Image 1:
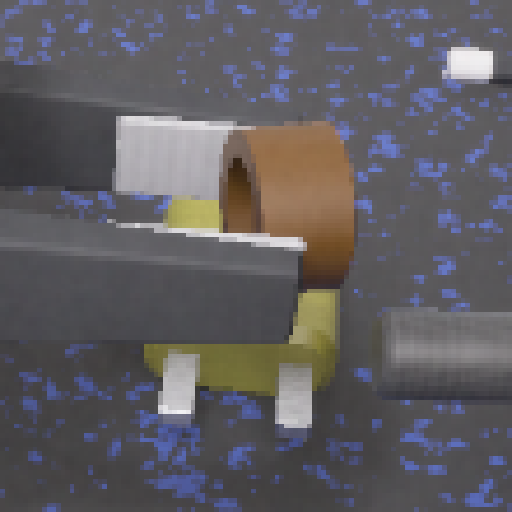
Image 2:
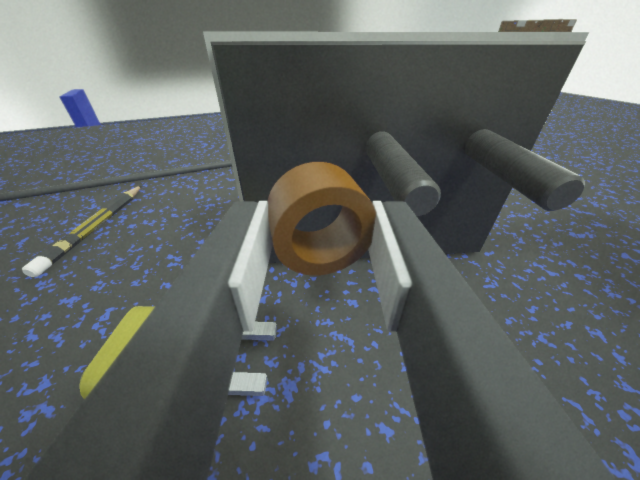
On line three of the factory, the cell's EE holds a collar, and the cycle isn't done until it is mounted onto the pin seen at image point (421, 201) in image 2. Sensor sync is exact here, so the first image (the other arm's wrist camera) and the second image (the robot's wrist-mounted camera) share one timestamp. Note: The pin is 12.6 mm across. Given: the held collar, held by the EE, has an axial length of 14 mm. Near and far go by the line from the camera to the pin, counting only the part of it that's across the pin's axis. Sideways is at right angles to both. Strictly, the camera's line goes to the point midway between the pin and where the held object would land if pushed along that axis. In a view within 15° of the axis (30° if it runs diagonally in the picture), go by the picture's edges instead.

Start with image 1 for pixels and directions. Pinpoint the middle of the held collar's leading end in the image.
(329, 205)

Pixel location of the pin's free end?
(375, 354)

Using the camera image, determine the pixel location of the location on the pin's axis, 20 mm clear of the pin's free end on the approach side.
(231, 350)

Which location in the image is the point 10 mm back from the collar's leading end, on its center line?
(265, 211)

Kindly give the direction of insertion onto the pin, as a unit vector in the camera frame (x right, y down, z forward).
[1.00, 0.03, -0.04]

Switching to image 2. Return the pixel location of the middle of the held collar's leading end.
(313, 206)

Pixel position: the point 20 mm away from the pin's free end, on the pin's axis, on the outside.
(452, 243)

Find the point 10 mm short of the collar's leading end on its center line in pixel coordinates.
(323, 226)

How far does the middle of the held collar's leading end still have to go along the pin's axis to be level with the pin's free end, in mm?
3.4 mm

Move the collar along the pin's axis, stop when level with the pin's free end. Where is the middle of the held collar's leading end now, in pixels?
(312, 200)

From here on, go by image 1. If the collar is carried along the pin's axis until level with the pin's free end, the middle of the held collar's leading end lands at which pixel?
(352, 206)

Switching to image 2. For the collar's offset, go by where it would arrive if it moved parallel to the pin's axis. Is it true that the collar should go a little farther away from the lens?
Yes

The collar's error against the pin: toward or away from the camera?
Toward

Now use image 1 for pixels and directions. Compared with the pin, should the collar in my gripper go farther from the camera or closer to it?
It should go closer to the camera.

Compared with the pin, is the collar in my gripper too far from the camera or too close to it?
It's too far from the camera.
